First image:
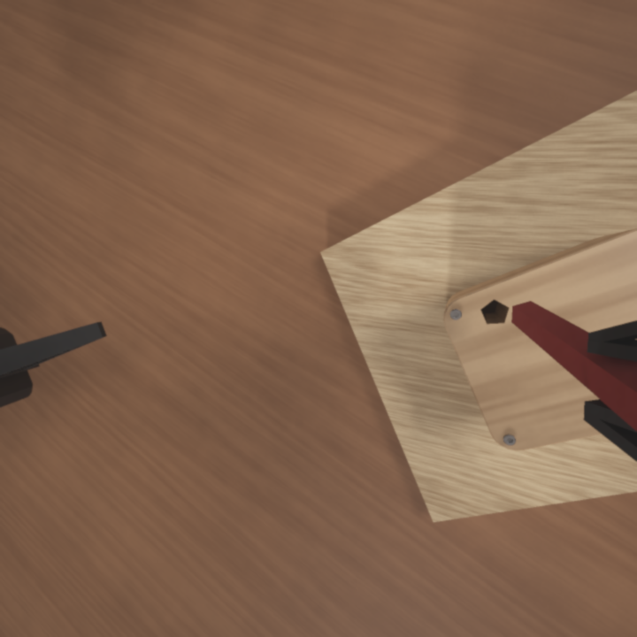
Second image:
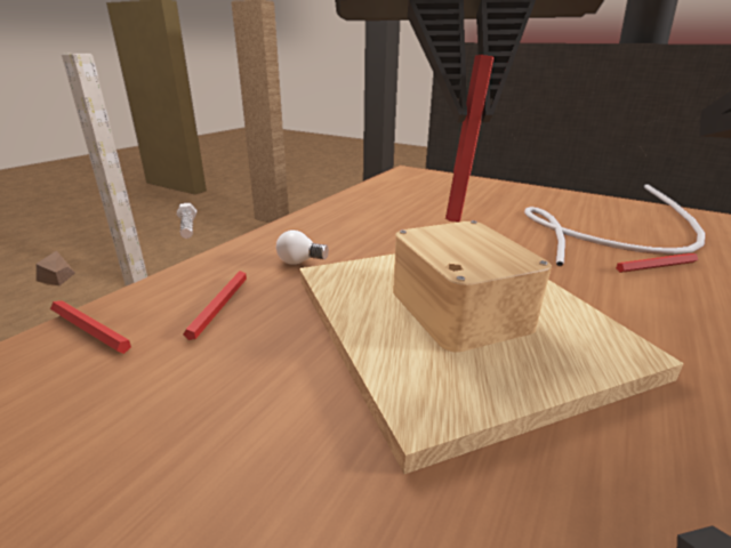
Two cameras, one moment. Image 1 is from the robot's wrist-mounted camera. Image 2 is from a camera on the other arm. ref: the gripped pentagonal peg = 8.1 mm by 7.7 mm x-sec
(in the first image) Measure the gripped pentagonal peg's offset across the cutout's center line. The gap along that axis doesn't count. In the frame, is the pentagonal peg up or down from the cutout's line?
It's up from the line in the frame.
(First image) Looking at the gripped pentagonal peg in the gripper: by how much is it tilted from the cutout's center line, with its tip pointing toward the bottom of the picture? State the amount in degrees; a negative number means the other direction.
-5
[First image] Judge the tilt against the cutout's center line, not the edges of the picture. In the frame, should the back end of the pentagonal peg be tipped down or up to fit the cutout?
up
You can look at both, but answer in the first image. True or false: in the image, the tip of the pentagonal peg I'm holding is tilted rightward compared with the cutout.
False
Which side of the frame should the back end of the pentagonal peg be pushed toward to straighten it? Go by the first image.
Left
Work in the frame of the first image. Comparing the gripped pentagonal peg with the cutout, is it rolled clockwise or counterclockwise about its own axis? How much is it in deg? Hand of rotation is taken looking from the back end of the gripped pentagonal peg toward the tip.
23° clockwise
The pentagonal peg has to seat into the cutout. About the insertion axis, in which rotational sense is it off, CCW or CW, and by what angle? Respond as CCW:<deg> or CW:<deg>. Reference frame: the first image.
CW:23
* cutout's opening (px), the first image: (494, 312)
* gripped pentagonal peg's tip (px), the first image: (524, 314)
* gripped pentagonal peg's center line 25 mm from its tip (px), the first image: (556, 336)
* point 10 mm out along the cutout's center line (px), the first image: (497, 315)
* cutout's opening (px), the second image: (454, 267)
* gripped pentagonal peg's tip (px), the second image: (453, 220)
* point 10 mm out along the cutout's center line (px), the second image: (456, 249)
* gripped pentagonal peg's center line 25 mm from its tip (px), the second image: (463, 169)
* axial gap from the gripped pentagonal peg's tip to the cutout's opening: 23 mm
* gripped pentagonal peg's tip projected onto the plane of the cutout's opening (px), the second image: (448, 262)
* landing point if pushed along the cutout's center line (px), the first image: (513, 306)
